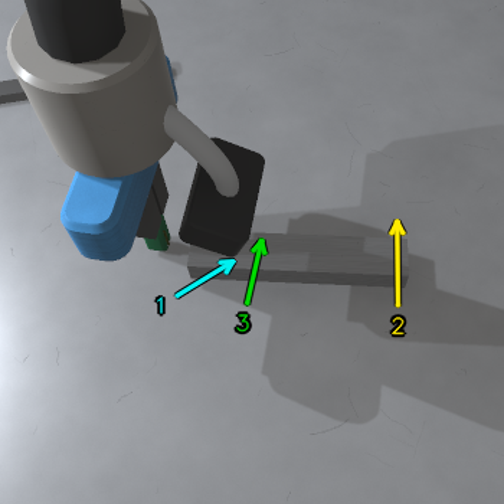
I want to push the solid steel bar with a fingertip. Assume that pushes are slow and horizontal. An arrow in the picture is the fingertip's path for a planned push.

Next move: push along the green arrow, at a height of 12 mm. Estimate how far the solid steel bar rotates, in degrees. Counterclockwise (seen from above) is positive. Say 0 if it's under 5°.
-23
